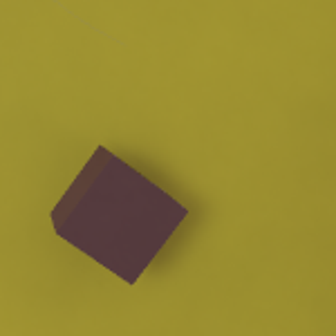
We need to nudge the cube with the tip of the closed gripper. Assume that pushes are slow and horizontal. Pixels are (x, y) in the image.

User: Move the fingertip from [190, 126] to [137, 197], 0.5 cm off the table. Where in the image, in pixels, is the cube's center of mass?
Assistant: [115, 212]

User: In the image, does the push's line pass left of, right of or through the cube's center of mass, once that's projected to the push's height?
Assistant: Right of it

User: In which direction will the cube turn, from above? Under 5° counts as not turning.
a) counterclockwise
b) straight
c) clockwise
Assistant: c
